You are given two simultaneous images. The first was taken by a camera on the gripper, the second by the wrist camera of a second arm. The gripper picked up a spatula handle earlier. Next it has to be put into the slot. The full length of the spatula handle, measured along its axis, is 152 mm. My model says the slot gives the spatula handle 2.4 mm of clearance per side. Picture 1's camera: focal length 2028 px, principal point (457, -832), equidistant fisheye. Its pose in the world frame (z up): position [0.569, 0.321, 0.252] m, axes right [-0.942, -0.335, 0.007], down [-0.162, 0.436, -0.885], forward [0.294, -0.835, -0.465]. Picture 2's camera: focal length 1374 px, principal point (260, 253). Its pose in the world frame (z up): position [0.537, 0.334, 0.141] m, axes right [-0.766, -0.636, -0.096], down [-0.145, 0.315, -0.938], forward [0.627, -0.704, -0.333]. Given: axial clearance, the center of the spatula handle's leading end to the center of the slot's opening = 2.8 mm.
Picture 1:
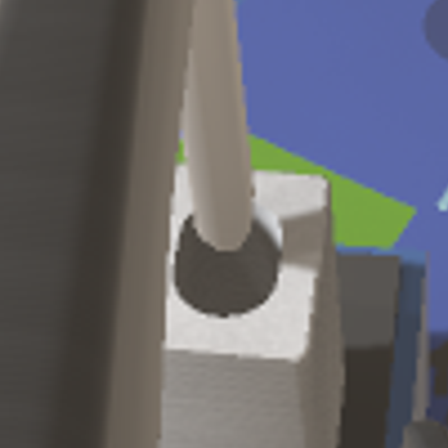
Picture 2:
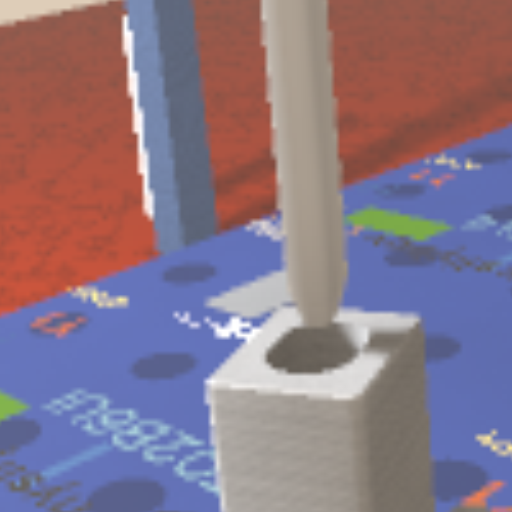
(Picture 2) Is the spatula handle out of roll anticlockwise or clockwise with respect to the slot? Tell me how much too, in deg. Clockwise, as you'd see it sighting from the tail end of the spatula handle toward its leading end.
Anticlockwise, 3 deg
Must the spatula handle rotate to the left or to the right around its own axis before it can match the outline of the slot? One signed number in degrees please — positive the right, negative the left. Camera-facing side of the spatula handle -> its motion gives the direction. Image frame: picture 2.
-3
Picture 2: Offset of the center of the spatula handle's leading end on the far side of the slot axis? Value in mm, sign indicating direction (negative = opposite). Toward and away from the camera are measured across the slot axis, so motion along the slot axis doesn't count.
+1
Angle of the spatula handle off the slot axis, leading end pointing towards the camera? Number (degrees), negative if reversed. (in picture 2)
-1
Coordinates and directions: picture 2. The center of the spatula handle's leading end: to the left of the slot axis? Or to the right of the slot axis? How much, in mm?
Right, 1 mm
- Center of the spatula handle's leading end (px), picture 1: (228, 228)
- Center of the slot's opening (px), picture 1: (228, 256)
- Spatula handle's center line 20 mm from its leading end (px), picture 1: (212, 111)
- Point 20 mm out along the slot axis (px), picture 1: (211, 140)
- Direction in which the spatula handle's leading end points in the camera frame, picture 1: [-0.01, 0.88, 0.48]
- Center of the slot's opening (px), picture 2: (317, 346)
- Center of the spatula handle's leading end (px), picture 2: (321, 317)
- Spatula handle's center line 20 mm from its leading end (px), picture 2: (305, 138)
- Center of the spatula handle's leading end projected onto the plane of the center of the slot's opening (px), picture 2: (323, 340)
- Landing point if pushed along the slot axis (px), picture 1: (230, 243)
